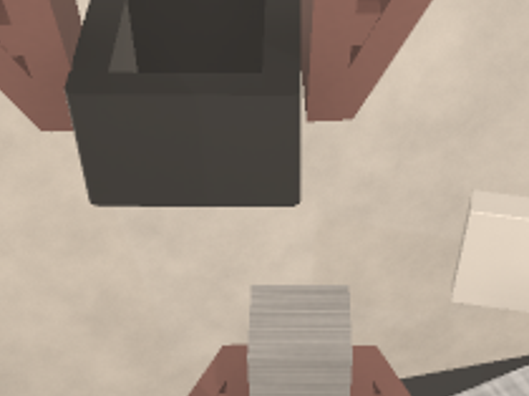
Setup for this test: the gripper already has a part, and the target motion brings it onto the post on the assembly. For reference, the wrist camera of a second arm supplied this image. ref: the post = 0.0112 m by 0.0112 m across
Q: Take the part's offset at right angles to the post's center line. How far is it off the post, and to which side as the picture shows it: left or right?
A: 9 mm to the left

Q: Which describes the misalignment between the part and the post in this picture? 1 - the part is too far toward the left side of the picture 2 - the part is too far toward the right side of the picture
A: 1

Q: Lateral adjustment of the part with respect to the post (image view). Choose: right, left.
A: Right

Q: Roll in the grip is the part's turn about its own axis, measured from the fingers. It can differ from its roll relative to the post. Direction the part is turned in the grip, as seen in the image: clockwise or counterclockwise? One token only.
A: clockwise

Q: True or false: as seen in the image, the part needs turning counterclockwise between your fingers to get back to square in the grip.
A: True

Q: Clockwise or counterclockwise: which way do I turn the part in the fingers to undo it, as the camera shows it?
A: counterclockwise

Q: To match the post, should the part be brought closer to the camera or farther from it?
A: Closer

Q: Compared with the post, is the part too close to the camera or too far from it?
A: Too far

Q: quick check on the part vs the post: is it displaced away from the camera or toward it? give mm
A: away from the camera, 5 mm
